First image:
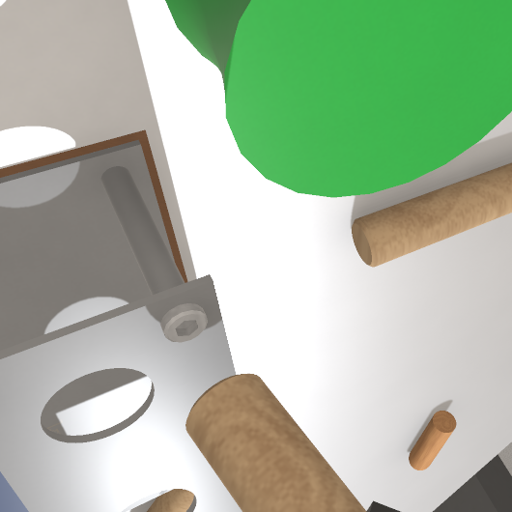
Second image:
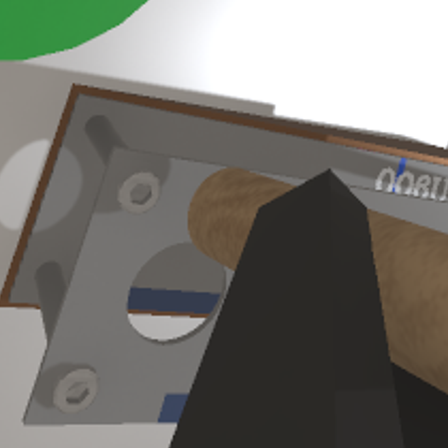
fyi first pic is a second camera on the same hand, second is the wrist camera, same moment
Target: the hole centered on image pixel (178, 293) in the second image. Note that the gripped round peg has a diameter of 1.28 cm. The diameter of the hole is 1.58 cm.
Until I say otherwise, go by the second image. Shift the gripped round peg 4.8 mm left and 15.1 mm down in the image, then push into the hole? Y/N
No. Tilt the gripped round peg's rear end 8° left and 8° down in the image, pivoting on its tip. Then make that move, and guide it straight in.
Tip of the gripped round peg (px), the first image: x=222, y=401
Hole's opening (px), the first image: x=99, y=406
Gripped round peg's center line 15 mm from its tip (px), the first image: x=276, y=474
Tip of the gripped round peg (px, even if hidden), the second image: x=224, y=211
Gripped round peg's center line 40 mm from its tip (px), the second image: x=391, y=283
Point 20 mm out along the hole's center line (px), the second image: x=218, y=362
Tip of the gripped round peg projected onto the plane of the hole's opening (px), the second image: x=208, y=192
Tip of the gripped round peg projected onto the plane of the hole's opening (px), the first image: x=203, y=362
